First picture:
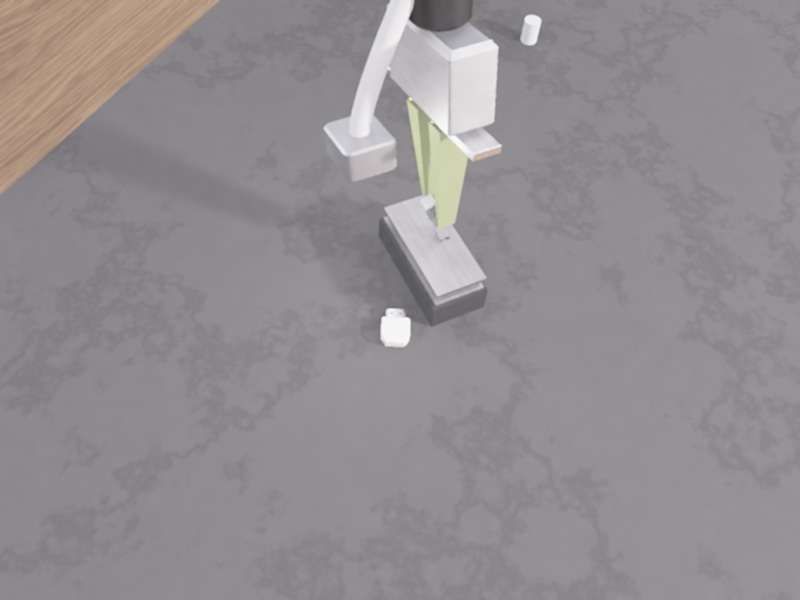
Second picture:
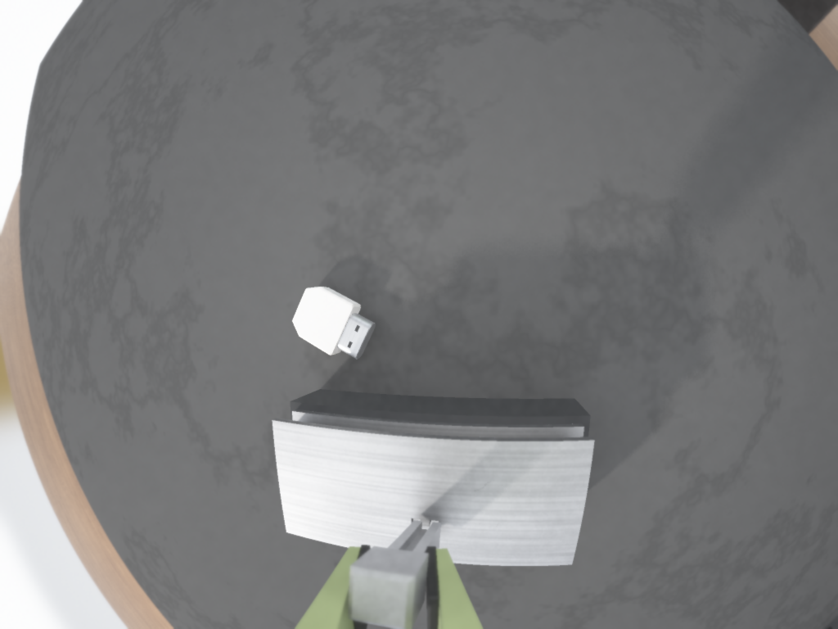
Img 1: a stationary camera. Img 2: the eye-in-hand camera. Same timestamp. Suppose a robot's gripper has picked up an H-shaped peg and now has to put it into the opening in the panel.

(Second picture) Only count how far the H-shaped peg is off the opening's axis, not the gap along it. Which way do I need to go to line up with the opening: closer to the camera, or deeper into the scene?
Deeper into the scene.
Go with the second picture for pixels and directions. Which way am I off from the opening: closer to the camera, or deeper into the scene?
Closer to the camera.
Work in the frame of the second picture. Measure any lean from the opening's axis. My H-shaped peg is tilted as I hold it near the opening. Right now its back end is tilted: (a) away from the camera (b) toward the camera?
b
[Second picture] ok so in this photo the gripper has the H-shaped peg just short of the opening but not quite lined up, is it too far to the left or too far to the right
too far to the right
